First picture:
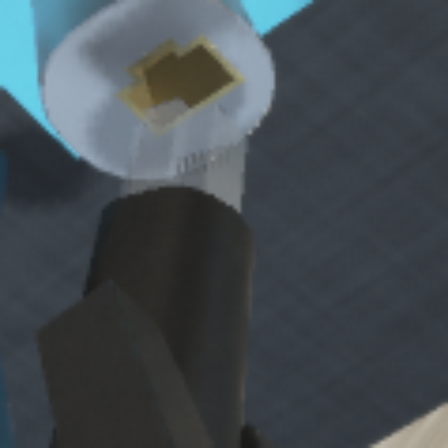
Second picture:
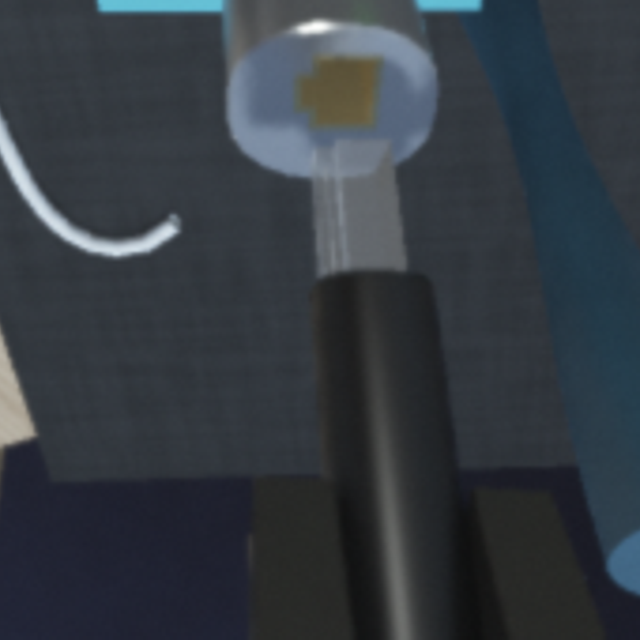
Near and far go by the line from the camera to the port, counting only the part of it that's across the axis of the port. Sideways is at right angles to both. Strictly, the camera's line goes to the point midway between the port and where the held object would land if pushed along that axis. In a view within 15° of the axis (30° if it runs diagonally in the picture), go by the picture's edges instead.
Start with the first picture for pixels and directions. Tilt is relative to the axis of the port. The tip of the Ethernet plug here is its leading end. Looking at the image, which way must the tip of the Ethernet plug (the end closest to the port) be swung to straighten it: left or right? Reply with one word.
left
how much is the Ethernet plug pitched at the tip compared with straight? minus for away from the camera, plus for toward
+7.9°
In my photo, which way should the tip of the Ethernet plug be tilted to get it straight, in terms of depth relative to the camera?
Away from the camera
